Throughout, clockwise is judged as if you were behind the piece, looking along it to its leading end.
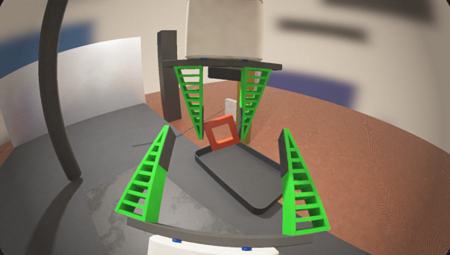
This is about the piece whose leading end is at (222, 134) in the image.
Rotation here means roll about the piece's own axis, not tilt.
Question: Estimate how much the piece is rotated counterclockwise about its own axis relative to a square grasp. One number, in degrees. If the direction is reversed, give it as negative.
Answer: -19

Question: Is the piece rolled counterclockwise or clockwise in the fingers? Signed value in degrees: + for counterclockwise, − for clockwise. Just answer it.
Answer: -19
